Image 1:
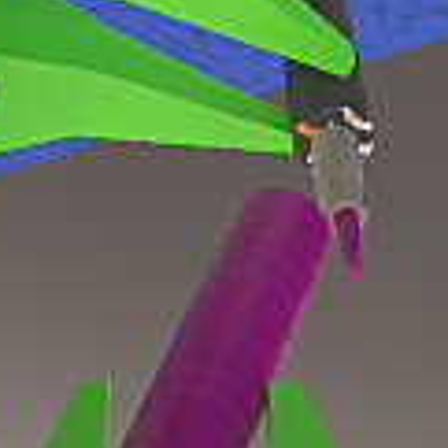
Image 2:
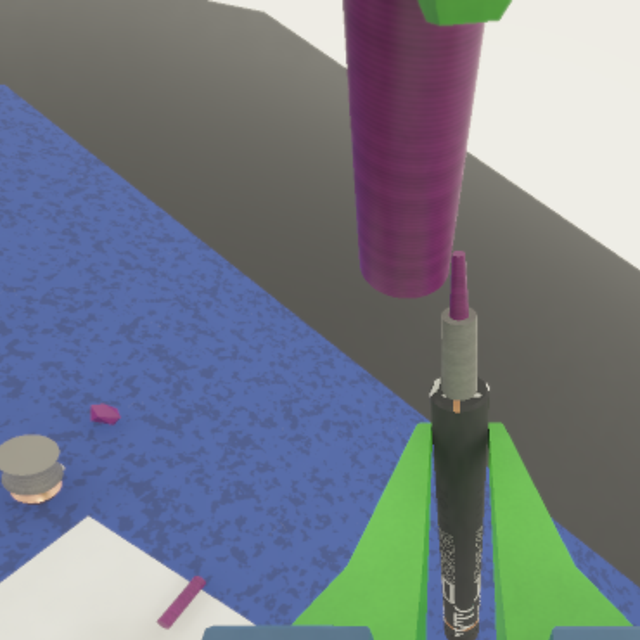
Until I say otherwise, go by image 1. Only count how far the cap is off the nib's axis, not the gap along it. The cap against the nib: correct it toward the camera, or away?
away
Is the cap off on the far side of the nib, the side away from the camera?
No
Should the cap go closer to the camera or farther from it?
Farther
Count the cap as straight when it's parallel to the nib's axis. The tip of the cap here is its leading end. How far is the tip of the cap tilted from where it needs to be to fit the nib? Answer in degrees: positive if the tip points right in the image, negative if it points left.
+18.6°
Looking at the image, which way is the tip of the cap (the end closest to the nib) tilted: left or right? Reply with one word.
right
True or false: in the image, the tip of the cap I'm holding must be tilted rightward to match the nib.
False
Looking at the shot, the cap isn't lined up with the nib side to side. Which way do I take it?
Right
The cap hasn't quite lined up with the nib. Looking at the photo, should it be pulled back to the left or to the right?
It should be pulled back to the right.
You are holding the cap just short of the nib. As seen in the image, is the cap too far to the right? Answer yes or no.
No
